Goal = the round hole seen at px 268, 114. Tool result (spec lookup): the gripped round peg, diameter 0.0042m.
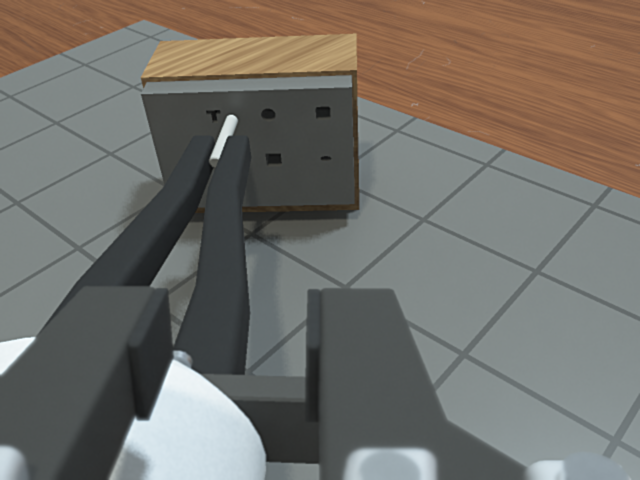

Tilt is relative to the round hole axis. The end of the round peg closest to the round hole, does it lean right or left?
It leans right.
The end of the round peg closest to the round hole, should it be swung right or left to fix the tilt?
It should be swung left.
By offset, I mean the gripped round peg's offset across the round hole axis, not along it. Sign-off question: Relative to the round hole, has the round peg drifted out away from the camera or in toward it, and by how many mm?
Out away from the camera, 3.7 mm
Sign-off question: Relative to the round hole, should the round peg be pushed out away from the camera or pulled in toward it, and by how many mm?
In toward the camera, 3.7 mm
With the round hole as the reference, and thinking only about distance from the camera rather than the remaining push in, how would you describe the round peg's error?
Further from the camera than the target
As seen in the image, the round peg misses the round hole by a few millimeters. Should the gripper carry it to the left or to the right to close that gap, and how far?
To the right, 12.2 mm
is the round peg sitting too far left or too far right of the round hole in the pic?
too far left
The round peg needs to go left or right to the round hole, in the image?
Right
